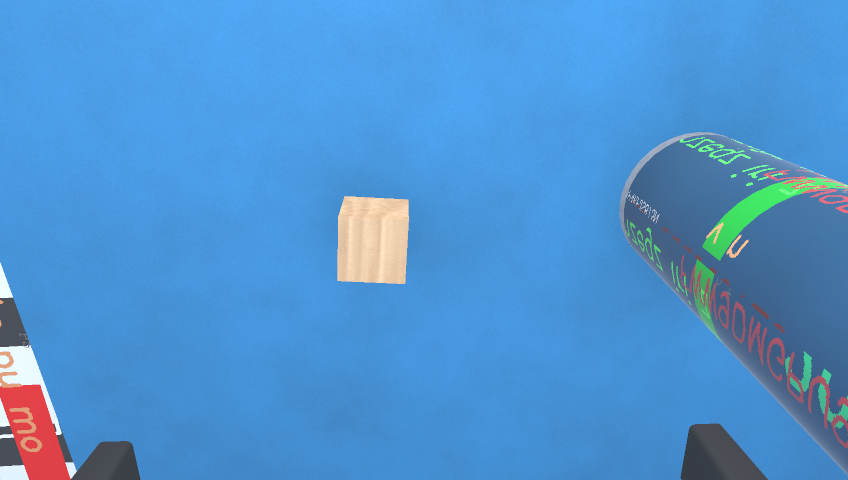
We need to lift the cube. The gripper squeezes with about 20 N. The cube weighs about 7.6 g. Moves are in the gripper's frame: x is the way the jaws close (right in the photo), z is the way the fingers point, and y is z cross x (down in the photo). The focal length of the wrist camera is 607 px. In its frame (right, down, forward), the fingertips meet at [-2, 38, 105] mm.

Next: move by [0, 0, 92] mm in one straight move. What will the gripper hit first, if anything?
Nothing

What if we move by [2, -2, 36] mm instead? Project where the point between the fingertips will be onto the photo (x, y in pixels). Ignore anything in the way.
[418, 343]

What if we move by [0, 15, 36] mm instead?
[413, 406]

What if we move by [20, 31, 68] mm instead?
[479, 381]

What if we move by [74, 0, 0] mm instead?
[839, 448]

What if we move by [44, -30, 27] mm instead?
[630, 236]

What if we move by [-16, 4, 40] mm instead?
[343, 360]

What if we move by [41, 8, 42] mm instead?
[582, 360]
